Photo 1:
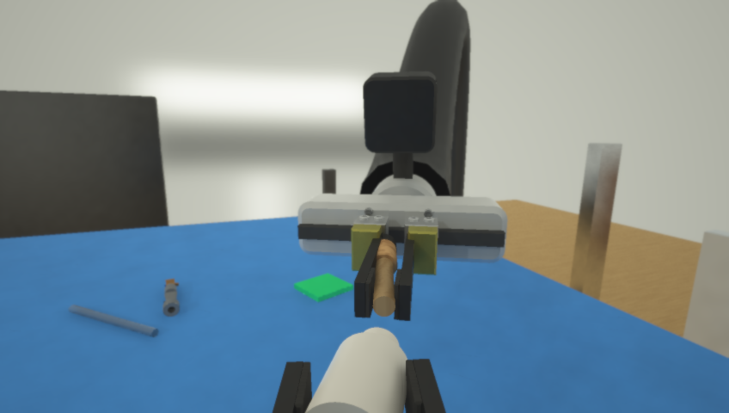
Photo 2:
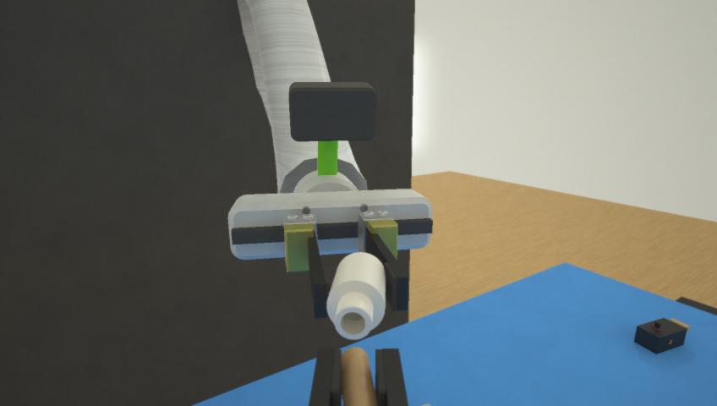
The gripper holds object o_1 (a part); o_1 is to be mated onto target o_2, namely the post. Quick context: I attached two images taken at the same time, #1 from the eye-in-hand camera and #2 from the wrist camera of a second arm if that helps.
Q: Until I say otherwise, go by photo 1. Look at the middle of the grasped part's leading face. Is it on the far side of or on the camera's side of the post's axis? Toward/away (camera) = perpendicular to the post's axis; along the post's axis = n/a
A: far side
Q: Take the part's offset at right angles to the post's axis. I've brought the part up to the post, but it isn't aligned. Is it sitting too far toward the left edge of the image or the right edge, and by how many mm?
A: The left edge, 1 mm
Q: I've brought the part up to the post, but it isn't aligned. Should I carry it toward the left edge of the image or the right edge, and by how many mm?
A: The right edge, 1 mm
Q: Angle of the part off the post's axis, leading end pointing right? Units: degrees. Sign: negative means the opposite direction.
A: 10.2
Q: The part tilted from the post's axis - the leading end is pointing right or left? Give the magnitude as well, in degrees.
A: right, 10.2 degrees
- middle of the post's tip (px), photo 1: (384, 306)
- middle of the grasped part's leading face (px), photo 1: (379, 346)
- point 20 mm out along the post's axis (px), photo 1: (383, 338)
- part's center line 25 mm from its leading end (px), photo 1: (358, 406)
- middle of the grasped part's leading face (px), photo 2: (352, 323)
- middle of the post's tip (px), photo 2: (354, 359)
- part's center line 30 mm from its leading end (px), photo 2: (359, 282)
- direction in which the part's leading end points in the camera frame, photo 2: [-0.08, 0.24, -0.97]
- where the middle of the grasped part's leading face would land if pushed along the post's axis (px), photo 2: (359, 365)
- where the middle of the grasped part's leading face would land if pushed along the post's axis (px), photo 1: (380, 311)
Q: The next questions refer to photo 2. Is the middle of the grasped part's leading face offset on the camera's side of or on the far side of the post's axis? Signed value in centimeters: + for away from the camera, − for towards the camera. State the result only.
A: 0.2
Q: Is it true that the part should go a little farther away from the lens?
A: No
